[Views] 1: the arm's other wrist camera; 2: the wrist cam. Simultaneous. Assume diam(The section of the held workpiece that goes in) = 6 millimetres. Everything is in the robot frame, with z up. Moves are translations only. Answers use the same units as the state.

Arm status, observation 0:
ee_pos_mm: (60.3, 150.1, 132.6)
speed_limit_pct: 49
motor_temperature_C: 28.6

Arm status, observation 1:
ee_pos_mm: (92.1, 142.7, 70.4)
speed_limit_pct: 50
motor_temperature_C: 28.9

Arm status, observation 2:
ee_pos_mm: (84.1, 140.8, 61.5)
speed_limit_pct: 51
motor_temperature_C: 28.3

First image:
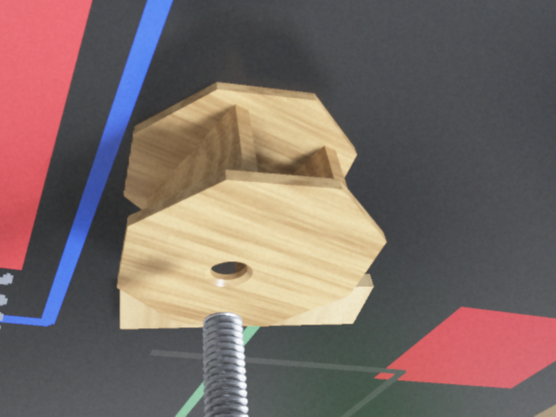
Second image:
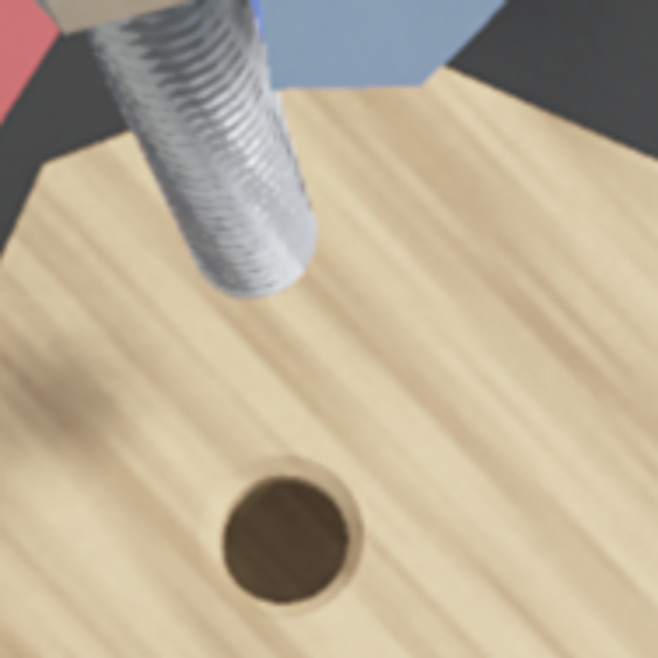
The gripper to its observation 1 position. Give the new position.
(92.1, 142.7, 70.4)

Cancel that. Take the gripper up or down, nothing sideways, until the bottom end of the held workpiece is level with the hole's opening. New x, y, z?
(84.1, 140.8, 48.4)

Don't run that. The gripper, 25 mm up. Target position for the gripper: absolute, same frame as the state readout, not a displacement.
(84.1, 140.8, 86.5)
